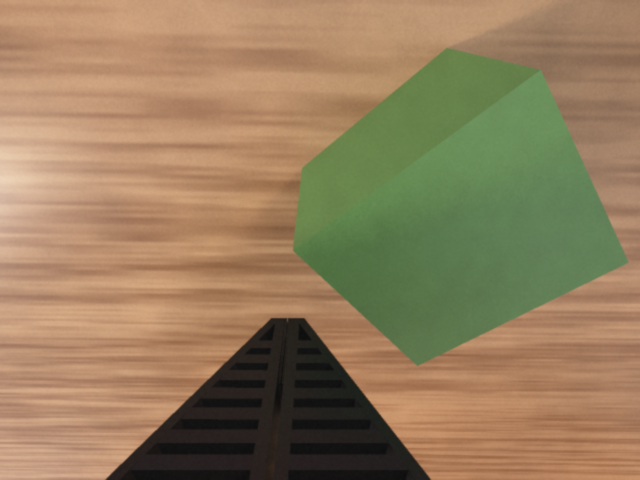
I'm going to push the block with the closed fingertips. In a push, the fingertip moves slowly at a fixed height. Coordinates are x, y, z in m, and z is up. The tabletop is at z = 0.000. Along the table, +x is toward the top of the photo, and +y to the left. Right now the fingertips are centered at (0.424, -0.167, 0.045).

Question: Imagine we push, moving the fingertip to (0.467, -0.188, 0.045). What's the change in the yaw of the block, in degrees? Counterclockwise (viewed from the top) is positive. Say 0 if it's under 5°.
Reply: -28

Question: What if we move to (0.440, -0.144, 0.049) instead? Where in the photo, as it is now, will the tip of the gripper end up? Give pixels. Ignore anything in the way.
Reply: (212, 305)
